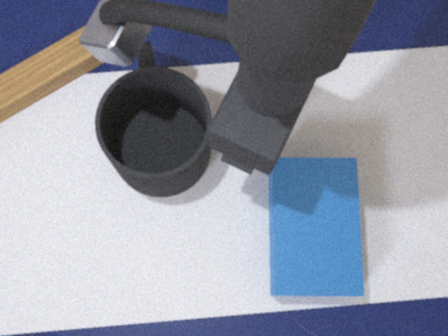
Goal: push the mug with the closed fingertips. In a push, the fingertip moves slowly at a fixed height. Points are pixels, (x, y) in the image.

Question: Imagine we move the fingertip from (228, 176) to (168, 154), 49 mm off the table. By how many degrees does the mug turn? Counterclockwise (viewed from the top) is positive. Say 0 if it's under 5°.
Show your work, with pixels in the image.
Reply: In the image, it goes mostly left.
The center of mass is at (157, 132). Projected to the push's height, it's at (155, 125).
The push's line passes below the center of mass.
Pushing left, below the center of mass, turns it clockwise.
Answer: -8
